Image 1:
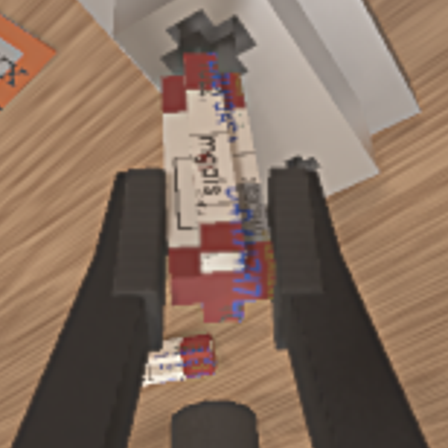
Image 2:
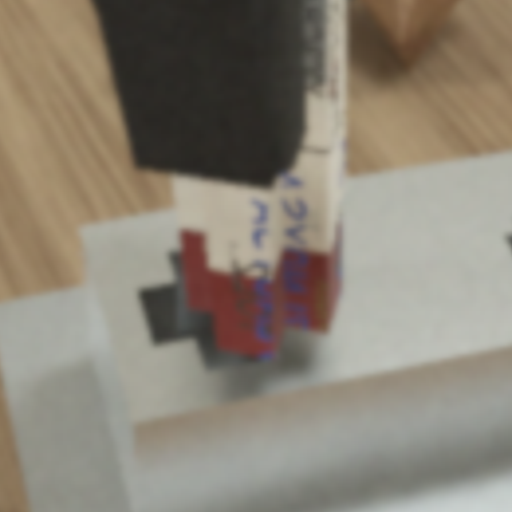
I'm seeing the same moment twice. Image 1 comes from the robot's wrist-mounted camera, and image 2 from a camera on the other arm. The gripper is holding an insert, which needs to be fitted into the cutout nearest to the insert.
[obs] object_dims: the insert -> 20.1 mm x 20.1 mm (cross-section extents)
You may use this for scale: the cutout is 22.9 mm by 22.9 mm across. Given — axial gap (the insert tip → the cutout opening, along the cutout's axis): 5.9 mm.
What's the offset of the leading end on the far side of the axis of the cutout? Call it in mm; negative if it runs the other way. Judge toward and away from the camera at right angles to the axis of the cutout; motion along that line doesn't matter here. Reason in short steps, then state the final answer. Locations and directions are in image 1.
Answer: Image 1: leading end at (200, 88), cutout at (208, 51)
Image 2: leading end at (265, 299), cutout at (221, 302)
Let g be the gap along the axis, d the offset away from image 1's camera, and s the offset to the right in image 1
s ≈ -2.6 mm
In image 1 it looks 8.9 mm out along the axis: 0.59 g + 0.81 d + 0.01 s = 8.9
In image 2 it looks 0.6 mm out along the axis: 0.63 g - 0.17 d + 0.76 s = 0.6
Solving: g = 5.9 mm, d = 6.7 mm
Answer: 6.7
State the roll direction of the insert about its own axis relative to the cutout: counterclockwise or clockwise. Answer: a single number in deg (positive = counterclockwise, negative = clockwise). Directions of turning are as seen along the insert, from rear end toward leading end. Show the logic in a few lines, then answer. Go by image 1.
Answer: Across its leading end, its midline runs from (161, 90) to (239, 86)
Matched to the cutout, that would run from (168, 106) to (233, 68)
So it's rolled about 32° clockwise
Answer: -32
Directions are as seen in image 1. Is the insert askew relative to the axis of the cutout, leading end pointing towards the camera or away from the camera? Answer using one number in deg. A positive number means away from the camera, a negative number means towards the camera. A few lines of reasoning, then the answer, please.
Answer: Leading end at (200, 88)
50 mm back along its center line: (216, 223)
If it were straight, that would be at (210, 238)
The difference has a component of 13.8 px towards the camera
At about 3.06 px/mm, that's 13.8 / 3.06 = 4.5 mm
Its rear end leans asin(4.5 / 50) = 5° that way, so its leading end points away from the camera
Answer: 5
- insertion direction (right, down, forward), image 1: [-0.07, -0.76, 0.64]
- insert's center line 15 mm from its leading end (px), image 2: (261, 223)
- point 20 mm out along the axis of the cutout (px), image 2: (224, 207)
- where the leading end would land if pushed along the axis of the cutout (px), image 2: (263, 326)
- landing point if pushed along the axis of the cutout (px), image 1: (199, 73)
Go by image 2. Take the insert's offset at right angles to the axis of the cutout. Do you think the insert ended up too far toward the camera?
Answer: Yes
